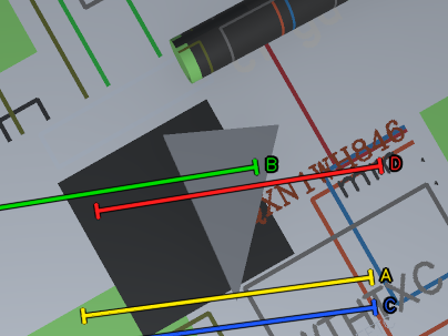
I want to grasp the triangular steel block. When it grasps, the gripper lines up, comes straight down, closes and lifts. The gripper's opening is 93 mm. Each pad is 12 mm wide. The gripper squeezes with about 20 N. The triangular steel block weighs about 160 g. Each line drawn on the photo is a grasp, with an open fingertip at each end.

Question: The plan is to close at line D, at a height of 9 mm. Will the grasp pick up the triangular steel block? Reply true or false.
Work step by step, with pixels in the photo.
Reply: Open fingertips: (97, 211) and (380, 165)
Way in: clear.
The fingers overlap it by 14 mm from their tips.
Width at the pads: 26 mm
Once gripped, the pads press on it about 20° from head-on.
Weight: about 160 g
Center of mass: (223, 186), 1 mm horizontally from the middle of where it's gripped
The pads can hold that.
Answer: true
